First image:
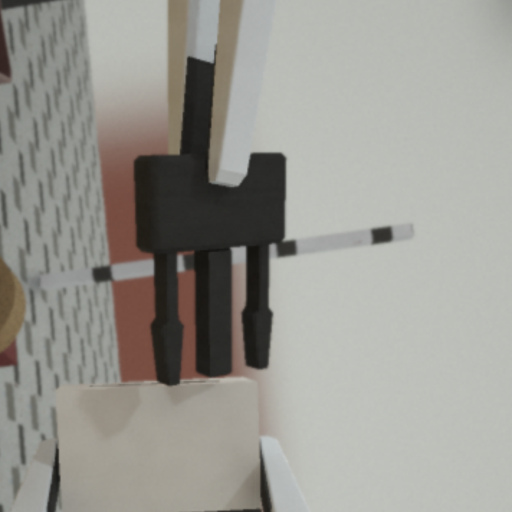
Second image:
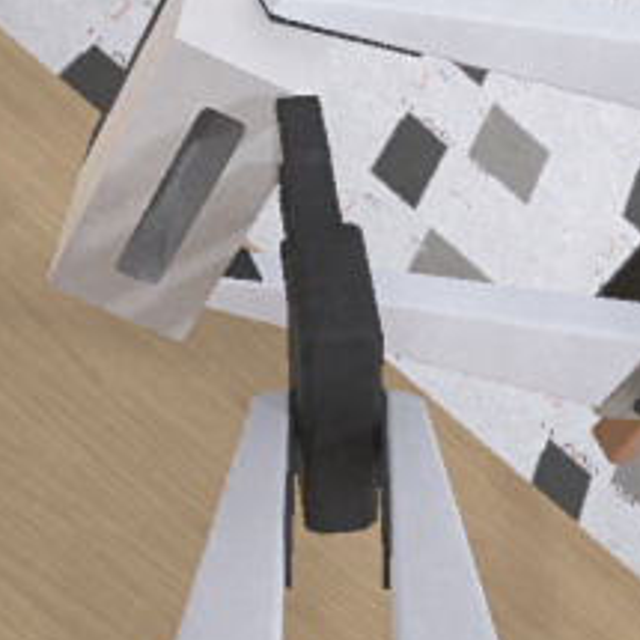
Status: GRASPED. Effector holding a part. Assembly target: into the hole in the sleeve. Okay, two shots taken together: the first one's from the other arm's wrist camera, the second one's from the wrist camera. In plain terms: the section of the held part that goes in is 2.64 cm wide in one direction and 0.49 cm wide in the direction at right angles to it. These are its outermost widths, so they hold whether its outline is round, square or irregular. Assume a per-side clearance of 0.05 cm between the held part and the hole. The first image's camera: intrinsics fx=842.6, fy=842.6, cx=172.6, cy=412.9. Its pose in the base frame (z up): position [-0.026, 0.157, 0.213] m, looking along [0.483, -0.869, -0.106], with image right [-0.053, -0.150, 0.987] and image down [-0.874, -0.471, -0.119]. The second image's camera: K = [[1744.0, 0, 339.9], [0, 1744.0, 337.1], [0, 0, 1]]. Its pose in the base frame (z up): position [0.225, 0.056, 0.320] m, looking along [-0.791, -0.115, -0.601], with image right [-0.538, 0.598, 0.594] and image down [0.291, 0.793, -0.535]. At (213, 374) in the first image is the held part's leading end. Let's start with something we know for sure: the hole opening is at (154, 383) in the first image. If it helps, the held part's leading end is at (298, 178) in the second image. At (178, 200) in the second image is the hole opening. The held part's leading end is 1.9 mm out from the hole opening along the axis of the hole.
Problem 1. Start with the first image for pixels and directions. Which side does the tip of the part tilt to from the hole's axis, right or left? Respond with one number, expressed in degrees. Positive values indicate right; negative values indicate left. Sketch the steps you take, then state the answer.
Tip at (213, 374)
30 mm back along its center line: (212, 219)
If it were straight, that would be at (208, 220)
The difference has a component of 3.2 px right
At about 5.25 px/mm, that's 3.2 / 5.25 = 0.6 mm
Its rear end leans asin(0.6 / 30) = 1° that way, so its tip points left
So: -1

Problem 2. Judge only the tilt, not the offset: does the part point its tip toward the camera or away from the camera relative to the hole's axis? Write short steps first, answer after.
If it were straight, the part would be seen about 87° from end-on
It's seen about 76° from end-on
Its rear end leans 87 - 76 = 11° toward the camera, so its tip points away from the camera
So: Away

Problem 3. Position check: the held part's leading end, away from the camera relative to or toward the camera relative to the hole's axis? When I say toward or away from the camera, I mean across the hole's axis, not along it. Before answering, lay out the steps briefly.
The first image: tip at (213, 374), hole at (154, 383)
The second image: tip at (298, 178), hole at (178, 200)
Let g be the gap along the axis, d the offset away from the first image's camera, and s the offset to the right in the first image
s ≈ 12.1 mm
In the first image it looks 1.3 mm out along the axis: 1.0 g + 0.06 d = 1.3
In the second image it looks 13.0 mm across the axis (right is positive): -0.95 d + 0.32 s = 13.0
Solving: g = 1.9 mm, d = -9.6 mm
So: Toward

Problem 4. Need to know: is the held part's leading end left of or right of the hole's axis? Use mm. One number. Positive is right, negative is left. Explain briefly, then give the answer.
Tip at (213, 374), hole at (154, 383)
Gap along the axis ≈ 1.9 mm
Pushed straight in, it lands at (214, 384)
Its miss has a component of 59.3 px right
Scale that way ≈ 4.91 px/mm
Offset = 59.3 / 4.91 = 12.1 mm
So: 12.1

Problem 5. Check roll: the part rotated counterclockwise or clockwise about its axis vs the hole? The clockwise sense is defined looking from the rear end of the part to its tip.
Counterclockwise

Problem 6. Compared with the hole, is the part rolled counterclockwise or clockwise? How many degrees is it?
Counterclockwise, 27 degrees
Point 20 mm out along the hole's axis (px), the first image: (150, 287)
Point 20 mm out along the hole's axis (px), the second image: (155, 303)
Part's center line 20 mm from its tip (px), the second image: (318, 294)
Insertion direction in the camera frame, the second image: [0.06, -0.64, 0.77]
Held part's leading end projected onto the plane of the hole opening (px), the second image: (300, 168)

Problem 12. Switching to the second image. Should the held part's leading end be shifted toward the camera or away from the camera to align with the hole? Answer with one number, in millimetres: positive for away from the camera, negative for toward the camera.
7.6

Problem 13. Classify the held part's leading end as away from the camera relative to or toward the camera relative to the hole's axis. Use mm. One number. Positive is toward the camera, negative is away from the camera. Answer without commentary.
7.6

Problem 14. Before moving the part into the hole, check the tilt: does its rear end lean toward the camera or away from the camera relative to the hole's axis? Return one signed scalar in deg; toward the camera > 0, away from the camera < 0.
-3

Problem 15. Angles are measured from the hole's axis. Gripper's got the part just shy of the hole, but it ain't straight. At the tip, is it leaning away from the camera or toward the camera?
Toward
